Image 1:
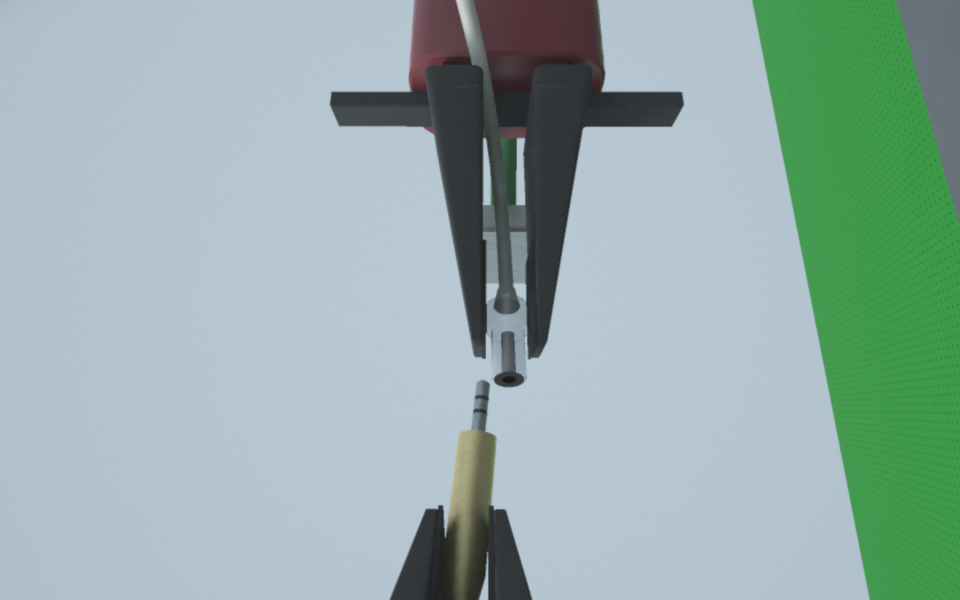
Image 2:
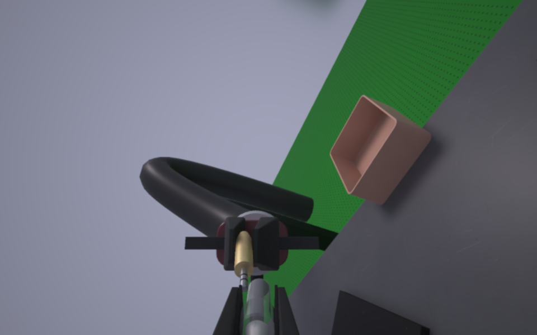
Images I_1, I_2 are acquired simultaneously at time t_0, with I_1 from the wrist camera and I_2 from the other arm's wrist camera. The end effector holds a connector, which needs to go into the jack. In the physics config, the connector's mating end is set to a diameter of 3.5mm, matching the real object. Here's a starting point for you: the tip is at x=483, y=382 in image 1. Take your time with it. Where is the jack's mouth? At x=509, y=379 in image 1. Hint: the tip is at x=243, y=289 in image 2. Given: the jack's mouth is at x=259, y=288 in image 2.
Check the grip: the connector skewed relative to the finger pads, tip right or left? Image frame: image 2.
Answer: Right
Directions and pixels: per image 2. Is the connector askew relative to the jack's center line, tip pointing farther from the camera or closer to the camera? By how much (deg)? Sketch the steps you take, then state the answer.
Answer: Tip at x=243, y=289
30 mm back along its center line: x=243, y=252
If it were straight, that would be at x=249, y=256
The difference has a component of 4.0 px closer to the camera
At about 1.8 px/mm, that's 4.0 / 1.8 = 2.2 mm
Its rear end leans asin(2.2 / 30) = 4° that way, so its tip points farther from the camera
=> Farther, 4°
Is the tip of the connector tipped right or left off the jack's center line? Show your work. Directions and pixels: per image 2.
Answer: Tip at x=243, y=289
30 mm back along its center line: x=243, y=252
If it were straight, that would be at x=249, y=256
The difference has a component of 5.6 px left
At about 1.9 px/mm, that's 5.6 / 1.9 = 2.9 mm
Its rear end leans asin(2.9 / 30) = 6° that way, so its tip points right
=> Right
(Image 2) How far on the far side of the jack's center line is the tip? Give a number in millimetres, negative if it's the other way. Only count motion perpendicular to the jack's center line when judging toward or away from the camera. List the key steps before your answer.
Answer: Image 2: tip at x=243, y=289, jack at x=259, y=288
Image 1: tip at x=483, y=382, jack at x=509, y=379
Let g be the gap along the axis, d the offset away from image 2's camera, and s the offset to the right in image 2
s ≈ -6.4 mm
In image 2 it looks -0.7 mm out along the axis: 0.52 g - 0.85 d - 0.04 s = -0.7
In image 1 it looks 0.5 mm out along the axis: 0.87 g - 0.5 d - 0.03 s = 0.5
Solving: g = 1.5 mm, d = 2.1 mm
=> 2.1
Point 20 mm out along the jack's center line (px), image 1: x=511, y=456
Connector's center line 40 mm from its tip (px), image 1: x=464, y=562
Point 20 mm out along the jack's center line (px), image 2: x=260, y=264
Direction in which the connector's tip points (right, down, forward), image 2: [0.09, 0.21, -0.97]
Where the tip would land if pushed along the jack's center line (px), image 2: x=243, y=291
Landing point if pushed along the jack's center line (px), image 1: x=483, y=376
